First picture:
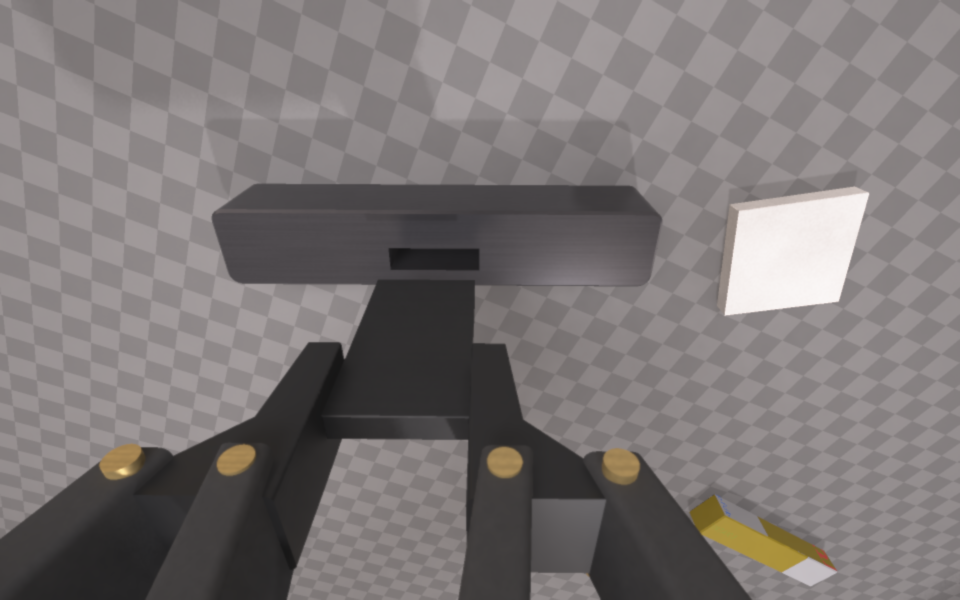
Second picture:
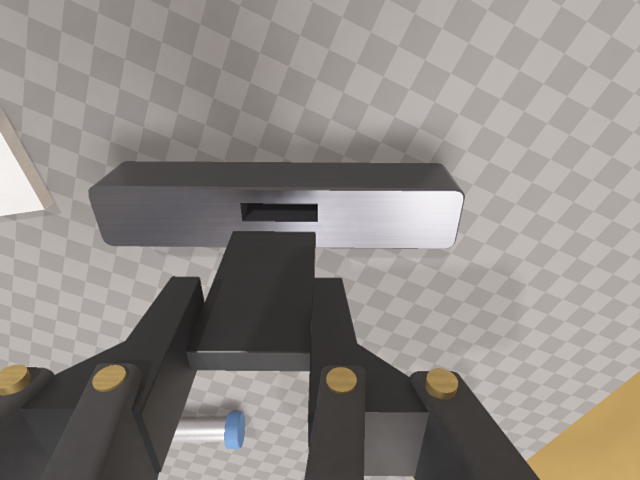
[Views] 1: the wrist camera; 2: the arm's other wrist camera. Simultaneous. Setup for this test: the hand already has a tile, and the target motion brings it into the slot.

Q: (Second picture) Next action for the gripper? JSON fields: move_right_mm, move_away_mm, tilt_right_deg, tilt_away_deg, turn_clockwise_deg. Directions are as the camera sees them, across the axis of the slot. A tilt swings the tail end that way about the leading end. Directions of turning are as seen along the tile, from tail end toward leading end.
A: {"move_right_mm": -0.3, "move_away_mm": 0.0, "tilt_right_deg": 0, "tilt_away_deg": 0, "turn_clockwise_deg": 0}
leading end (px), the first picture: (427, 288)
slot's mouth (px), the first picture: (434, 259)
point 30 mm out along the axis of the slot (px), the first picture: (422, 315)
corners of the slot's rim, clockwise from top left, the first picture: (388, 248), (479, 248), (479, 270), (390, 269)
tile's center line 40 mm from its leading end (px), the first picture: (403, 396)
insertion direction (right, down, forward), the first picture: [0.01, -0.52, 0.86]
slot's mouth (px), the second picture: (279, 212)
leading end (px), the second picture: (274, 238)
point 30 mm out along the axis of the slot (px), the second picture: (268, 262)
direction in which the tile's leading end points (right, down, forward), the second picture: [0.01, -0.52, 0.86]
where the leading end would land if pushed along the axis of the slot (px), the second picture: (280, 212)
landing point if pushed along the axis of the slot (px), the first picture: (433, 259)
